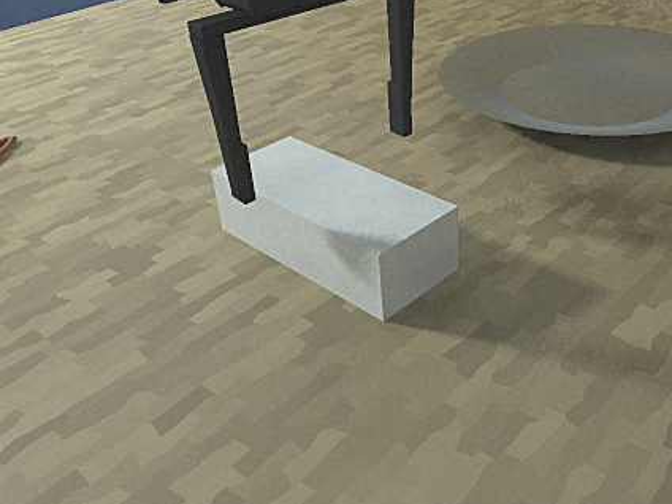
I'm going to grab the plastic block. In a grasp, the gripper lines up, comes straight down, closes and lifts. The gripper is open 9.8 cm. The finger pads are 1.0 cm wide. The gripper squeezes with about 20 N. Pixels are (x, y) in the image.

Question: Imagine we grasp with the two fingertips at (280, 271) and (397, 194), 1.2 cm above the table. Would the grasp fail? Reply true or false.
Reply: false
